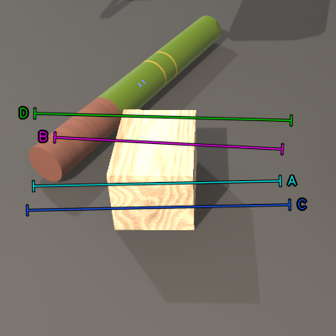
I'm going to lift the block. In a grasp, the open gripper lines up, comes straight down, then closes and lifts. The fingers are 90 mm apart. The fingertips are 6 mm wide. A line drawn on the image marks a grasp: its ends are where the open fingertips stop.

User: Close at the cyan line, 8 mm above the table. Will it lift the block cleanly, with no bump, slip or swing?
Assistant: Yes.
